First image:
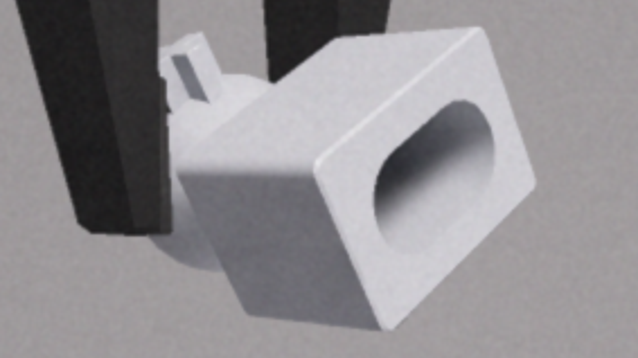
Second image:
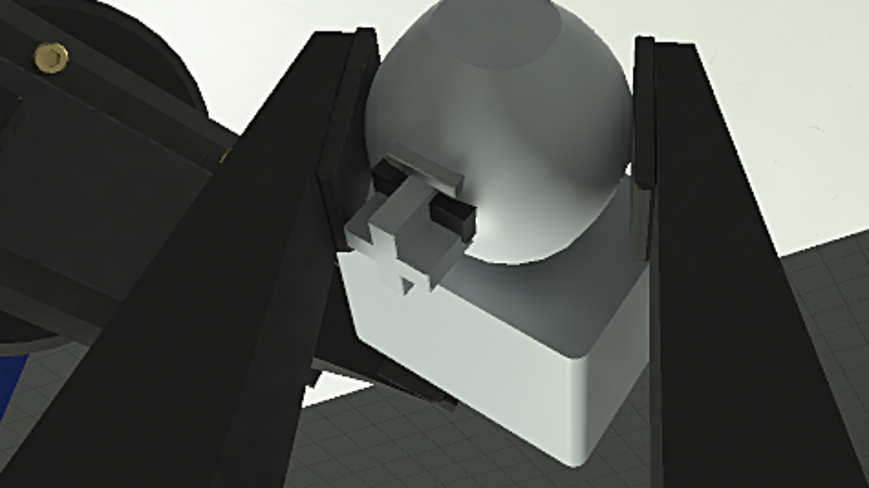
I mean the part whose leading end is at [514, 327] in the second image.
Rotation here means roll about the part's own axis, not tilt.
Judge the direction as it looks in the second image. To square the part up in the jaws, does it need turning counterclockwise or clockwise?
Counterclockwise

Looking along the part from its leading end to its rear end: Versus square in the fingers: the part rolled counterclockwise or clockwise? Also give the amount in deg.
Counterclockwise, 30°
